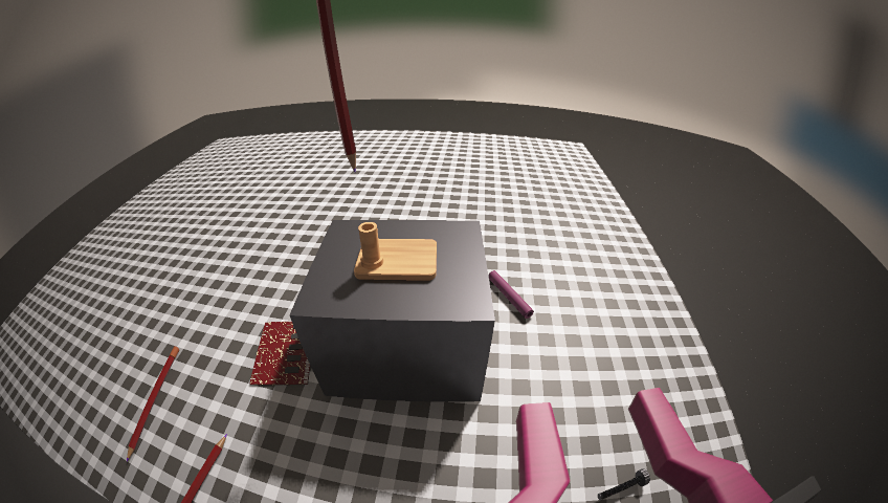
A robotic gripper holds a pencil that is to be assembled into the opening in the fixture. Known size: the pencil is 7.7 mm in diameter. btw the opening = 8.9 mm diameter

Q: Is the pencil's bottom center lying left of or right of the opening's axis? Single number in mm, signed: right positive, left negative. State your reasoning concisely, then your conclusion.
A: Bottom at [355, 173], opening at [367, 226]
Gap along the axis ≈ 40.6 mm
Pushed straight in, it lands at [362, 228]
Its miss has a component of 5.8 px left
Scale that way ≈ 1.46 px/mm
Offset = 5.8 / 1.46 = 4.0 mm
Answer: -4.0

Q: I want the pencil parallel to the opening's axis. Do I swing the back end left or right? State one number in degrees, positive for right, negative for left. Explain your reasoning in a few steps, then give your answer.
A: Bottom at [355, 173]
50 mm back along its center line: [339, 96]
If it were straight, that would be at [347, 94]
The difference has a component of 8.3 px left
At about 1.75 px/mm, that's 8.3 / 1.75 = 4.7 mm
Its back end leans asin(4.7 / 50) = 5° that way, so its bottom points right
Answer: 5

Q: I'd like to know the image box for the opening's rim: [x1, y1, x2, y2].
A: [361, 223, 374, 230]

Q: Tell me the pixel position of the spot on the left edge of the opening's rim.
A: [361, 227]

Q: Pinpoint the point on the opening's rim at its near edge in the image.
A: [368, 230]

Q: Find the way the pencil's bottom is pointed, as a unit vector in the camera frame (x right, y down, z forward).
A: [0.07, 0.77, 0.64]

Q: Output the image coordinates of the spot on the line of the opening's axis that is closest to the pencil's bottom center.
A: [361, 172]
